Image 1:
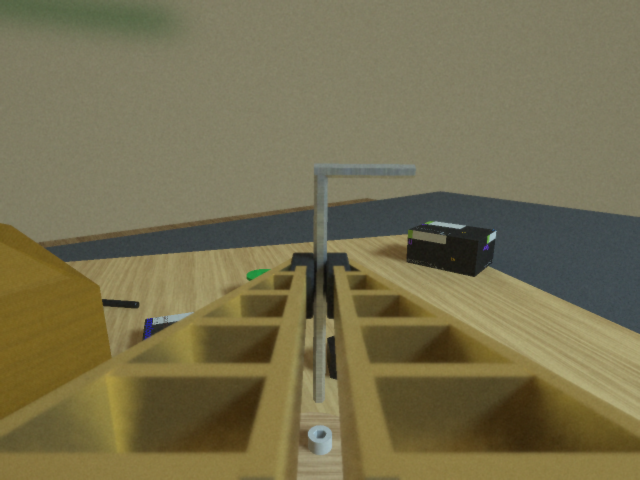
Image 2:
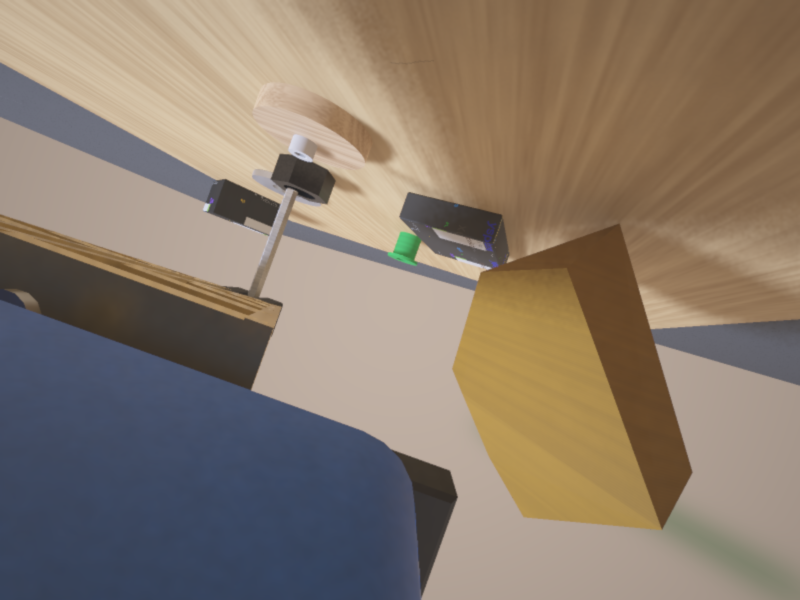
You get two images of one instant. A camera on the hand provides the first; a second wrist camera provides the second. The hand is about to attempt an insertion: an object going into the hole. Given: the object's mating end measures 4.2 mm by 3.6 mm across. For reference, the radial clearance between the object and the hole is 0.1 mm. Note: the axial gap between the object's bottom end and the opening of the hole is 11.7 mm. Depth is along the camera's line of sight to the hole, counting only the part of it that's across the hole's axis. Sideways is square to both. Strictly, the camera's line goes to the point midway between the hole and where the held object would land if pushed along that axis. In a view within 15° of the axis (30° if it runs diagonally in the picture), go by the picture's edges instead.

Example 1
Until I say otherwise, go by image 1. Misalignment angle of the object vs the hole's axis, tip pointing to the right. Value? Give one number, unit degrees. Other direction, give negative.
0
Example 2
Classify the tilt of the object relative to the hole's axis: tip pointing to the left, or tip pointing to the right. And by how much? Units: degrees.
0°
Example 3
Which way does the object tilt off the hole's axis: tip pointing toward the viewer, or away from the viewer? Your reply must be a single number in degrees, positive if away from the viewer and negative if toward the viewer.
0
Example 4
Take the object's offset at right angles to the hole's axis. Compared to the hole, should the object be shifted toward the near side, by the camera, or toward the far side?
Toward the near side, 3 mm.
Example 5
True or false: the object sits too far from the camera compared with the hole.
True
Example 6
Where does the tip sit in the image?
(318, 400)
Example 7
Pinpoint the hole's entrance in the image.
(319, 433)
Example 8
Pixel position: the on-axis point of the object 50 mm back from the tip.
(320, 265)
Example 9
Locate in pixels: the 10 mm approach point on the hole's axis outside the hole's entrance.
(319, 409)
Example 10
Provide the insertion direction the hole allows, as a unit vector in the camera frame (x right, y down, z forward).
[0.00, 0.97, 0.26]
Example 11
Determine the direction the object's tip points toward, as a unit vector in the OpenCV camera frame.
[-0.01, 0.97, 0.26]
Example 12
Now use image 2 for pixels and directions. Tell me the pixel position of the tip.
(292, 190)
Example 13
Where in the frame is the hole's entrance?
(300, 155)
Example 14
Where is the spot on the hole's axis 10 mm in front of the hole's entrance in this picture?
(290, 183)
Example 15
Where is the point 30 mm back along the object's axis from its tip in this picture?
(262, 270)
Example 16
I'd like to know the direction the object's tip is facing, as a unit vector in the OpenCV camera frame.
[0.35, -0.94, 0.00]
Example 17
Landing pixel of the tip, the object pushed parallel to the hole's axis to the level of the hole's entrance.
(303, 158)
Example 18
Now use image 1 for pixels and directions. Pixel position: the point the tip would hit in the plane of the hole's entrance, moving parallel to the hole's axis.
(318, 428)
